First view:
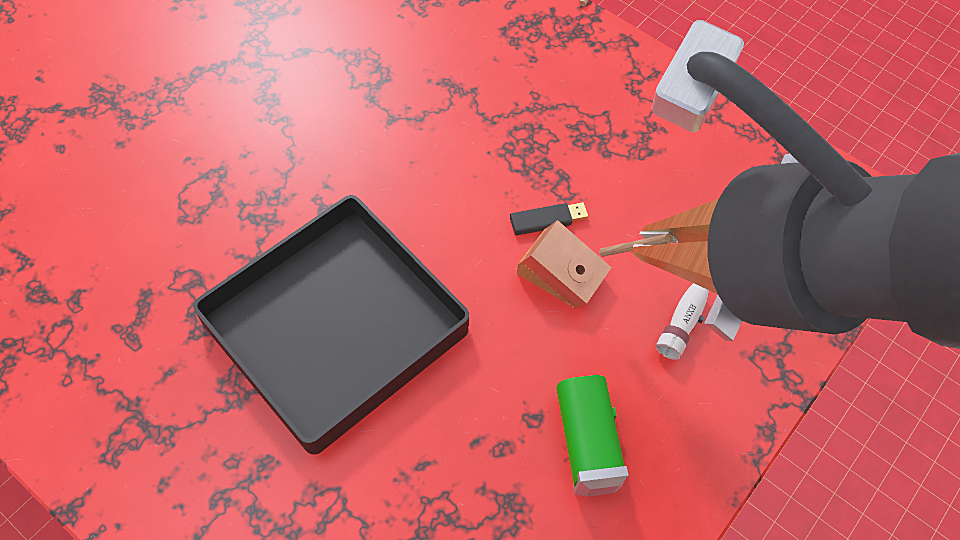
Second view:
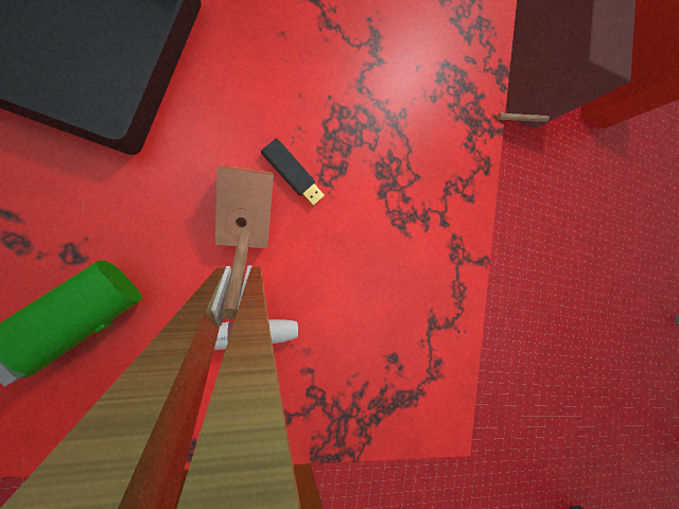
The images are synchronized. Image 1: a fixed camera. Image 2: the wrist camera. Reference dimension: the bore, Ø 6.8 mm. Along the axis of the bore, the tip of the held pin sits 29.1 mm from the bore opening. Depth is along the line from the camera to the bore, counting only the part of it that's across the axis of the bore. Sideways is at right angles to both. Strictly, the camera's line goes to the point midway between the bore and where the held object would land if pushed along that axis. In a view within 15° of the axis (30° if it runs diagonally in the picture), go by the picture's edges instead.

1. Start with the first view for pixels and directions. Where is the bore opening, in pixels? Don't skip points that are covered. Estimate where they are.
(580, 269)
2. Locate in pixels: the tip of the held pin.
(602, 252)
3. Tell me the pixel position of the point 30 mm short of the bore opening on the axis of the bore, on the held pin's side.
(601, 257)
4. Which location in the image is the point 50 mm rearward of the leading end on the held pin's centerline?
(654, 241)
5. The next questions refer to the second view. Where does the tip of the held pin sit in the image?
(244, 233)
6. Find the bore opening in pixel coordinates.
(241, 222)
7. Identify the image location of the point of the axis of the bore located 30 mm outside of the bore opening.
(237, 235)
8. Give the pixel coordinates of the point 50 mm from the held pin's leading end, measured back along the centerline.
(234, 291)
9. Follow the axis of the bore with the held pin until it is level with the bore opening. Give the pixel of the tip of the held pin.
(247, 221)
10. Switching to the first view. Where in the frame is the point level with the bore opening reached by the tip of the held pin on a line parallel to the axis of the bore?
(582, 264)
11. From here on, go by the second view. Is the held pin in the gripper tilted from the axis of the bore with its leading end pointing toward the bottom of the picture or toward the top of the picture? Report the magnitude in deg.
Up, 11°
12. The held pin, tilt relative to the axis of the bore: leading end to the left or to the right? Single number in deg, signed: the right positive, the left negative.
3
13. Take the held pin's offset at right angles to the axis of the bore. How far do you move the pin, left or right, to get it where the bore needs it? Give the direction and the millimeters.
4.0 mm left
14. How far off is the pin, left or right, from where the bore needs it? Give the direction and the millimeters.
4.0 mm right
